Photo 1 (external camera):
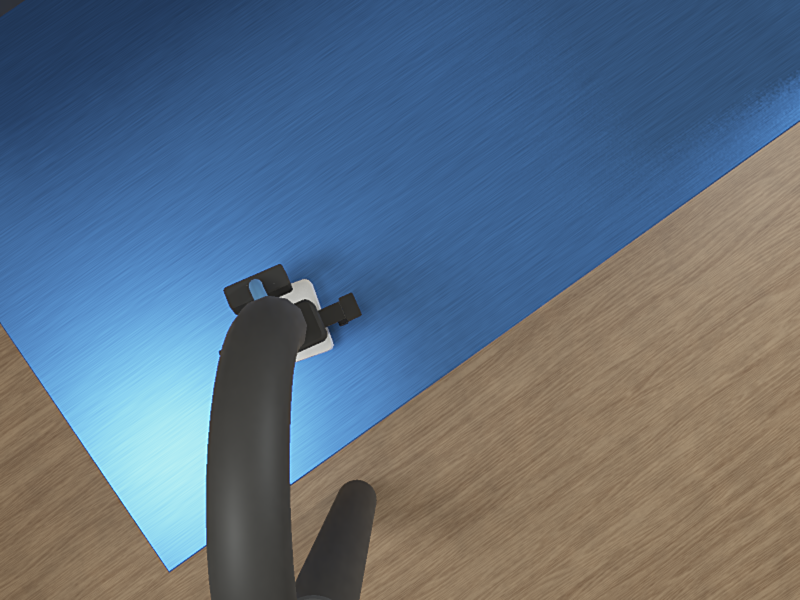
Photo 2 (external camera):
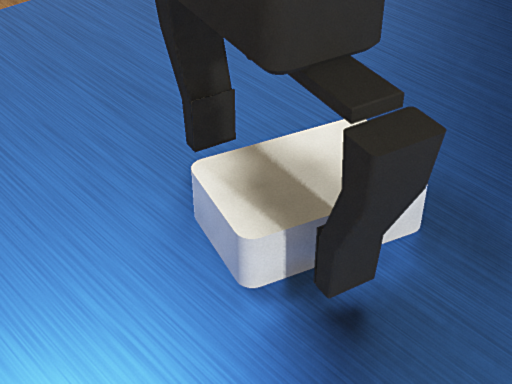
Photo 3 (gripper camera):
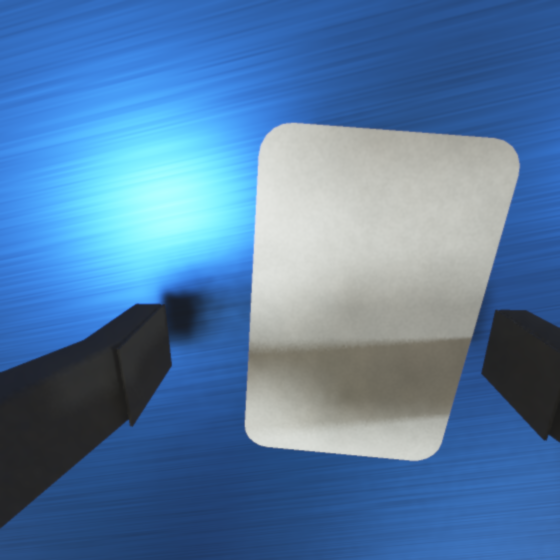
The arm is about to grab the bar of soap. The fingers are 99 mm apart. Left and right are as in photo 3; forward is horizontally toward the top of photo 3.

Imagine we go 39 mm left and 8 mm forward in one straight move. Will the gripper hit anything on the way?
Yes
